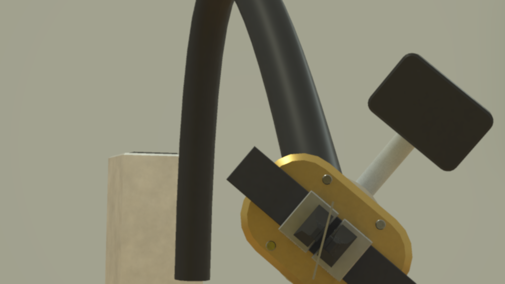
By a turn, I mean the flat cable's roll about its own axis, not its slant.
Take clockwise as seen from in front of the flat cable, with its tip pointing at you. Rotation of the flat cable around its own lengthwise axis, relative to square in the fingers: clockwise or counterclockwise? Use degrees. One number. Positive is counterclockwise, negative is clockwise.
+25.7

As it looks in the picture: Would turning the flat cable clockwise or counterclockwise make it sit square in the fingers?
Clockwise

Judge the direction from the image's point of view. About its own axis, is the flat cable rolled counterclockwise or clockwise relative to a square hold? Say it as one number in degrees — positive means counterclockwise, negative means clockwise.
+25.7

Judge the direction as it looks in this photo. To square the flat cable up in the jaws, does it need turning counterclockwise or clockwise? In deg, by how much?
Clockwise, 25.7 degrees
